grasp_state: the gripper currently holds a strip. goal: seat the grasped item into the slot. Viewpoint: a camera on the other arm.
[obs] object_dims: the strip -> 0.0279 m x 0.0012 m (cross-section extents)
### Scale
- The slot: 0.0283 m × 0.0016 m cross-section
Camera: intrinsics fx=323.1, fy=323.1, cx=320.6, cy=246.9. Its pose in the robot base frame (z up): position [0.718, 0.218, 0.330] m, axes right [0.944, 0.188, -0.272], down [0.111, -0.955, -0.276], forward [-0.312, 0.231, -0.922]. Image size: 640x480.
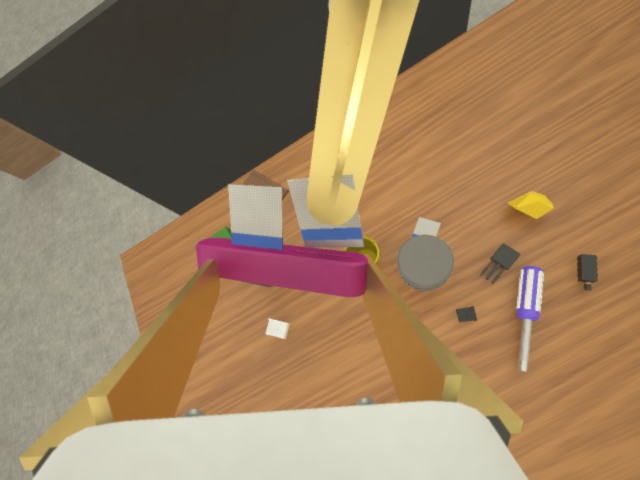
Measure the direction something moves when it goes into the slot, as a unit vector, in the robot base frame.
[0.00, -0.85, -0.53]
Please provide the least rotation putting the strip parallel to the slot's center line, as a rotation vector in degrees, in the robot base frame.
[-19, 4, -6]
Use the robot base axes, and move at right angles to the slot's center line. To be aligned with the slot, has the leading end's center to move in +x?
No
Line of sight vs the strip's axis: 58 degrees
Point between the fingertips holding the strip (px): (326, 224)
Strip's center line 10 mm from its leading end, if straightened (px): (334, 225)
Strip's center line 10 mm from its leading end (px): (329, 227)
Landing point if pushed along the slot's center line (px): (333, 255)
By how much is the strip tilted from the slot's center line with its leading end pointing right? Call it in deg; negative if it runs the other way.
12
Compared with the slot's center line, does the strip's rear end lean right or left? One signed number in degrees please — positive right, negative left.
-12
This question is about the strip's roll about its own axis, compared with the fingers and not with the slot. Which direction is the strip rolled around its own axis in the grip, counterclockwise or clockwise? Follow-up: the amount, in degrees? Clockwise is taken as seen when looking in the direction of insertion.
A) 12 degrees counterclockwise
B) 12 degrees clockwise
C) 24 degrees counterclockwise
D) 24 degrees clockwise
D
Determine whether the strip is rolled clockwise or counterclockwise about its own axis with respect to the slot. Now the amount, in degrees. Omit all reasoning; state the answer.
Counterclockwise, 1 degree
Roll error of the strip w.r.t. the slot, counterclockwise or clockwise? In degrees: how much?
Counterclockwise, 1 degree
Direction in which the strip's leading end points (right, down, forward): [0.20, 0.83, 0.53]
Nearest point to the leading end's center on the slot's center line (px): (323, 245)
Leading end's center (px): (333, 246)
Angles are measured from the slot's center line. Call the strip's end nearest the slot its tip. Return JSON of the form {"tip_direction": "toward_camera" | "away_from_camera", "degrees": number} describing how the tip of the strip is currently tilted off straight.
{"tip_direction": "away_from_camera", "degrees": 16}
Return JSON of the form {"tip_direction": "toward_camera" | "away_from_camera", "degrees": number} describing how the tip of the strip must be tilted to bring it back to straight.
{"tip_direction": "toward_camera", "degrees": 16}
